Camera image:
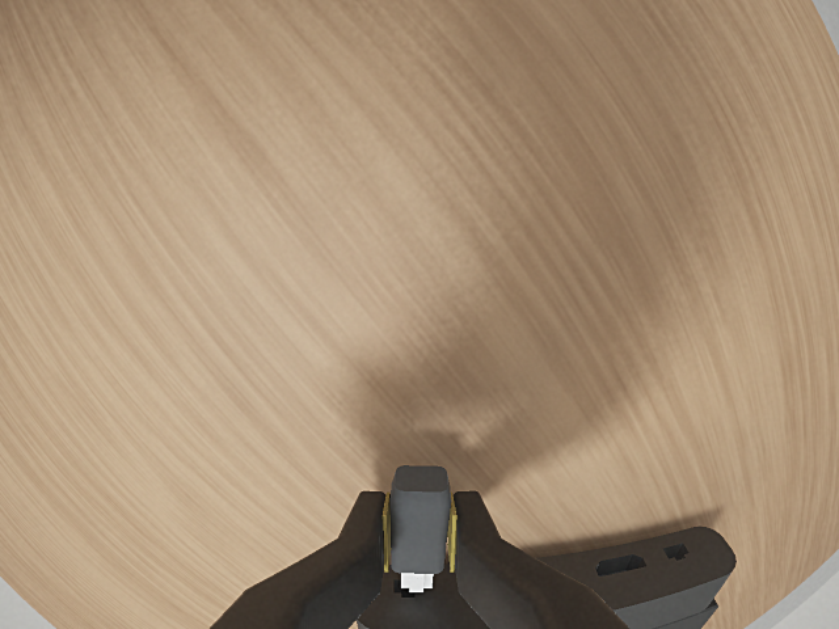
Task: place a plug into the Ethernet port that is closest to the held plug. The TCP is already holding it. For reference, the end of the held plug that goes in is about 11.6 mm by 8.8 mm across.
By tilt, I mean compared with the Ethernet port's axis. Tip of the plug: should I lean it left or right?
Right.
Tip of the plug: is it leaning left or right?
Left.
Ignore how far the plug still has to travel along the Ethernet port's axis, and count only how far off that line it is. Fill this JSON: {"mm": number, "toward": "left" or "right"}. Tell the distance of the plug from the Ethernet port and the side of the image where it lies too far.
{"mm": 3.1, "toward": "right"}
